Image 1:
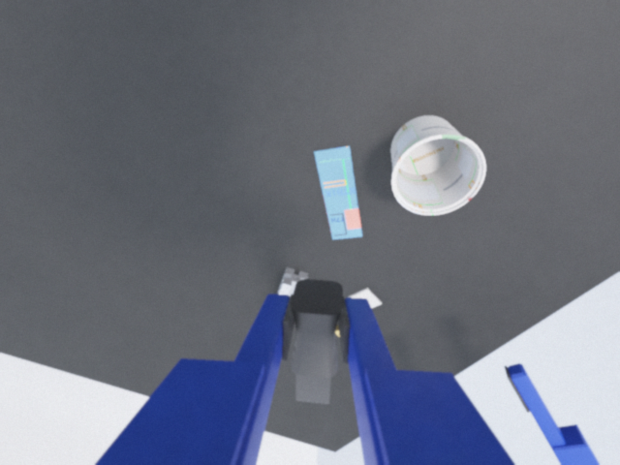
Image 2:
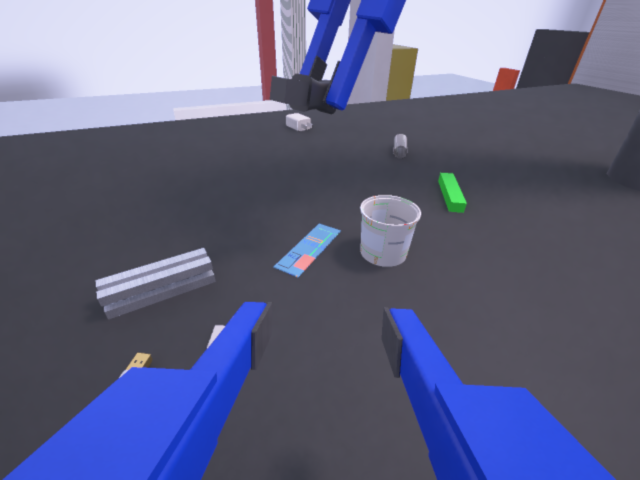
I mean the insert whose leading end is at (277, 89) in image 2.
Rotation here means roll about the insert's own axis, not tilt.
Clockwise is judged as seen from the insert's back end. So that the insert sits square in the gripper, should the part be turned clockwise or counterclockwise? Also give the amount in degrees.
counterclockwise, 3 degrees
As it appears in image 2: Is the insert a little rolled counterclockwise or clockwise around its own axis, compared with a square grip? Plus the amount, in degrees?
counterclockwise, 3 degrees
